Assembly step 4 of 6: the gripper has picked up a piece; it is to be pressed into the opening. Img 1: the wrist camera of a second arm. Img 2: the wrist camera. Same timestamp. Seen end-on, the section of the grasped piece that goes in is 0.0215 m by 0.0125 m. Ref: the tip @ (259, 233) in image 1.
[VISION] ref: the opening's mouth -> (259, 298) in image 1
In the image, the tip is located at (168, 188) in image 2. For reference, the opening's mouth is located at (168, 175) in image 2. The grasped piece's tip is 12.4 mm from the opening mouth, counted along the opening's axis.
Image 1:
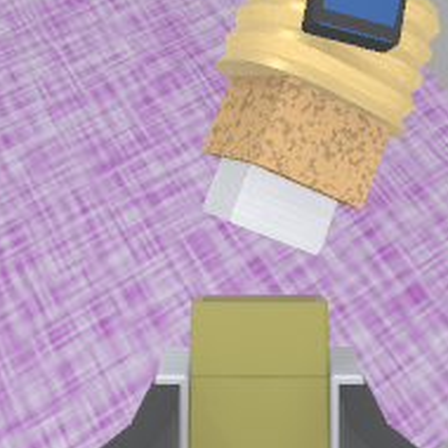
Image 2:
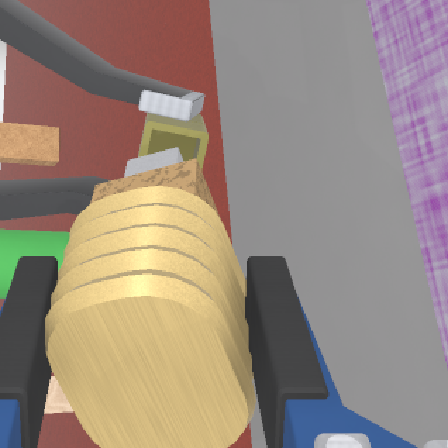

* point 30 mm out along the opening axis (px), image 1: (259, 144)
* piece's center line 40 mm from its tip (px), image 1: (327, 49)
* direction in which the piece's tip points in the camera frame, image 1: [-0.36, 0.91, -0.20]
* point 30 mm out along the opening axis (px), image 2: (168, 210)
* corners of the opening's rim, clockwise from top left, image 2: (152, 128), (200, 138), (183, 221), (135, 211)
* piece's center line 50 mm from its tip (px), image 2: (150, 360)
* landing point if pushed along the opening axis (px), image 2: (168, 175)
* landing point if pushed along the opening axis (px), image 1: (259, 298)

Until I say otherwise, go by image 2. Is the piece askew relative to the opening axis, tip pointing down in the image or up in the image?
up

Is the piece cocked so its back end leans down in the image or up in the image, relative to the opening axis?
down

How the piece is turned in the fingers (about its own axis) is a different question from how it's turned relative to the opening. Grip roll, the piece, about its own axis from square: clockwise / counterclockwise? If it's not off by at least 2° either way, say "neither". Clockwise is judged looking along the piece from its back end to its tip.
counterclockwise

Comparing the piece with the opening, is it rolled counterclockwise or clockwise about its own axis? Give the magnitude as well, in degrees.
counterclockwise, 31°

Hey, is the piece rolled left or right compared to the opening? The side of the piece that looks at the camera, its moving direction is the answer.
left

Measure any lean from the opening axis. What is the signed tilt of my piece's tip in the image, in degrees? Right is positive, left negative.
4°

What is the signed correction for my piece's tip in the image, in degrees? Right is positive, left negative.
-4°

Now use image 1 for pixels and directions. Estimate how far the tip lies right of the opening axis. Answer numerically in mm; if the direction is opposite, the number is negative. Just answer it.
0.0
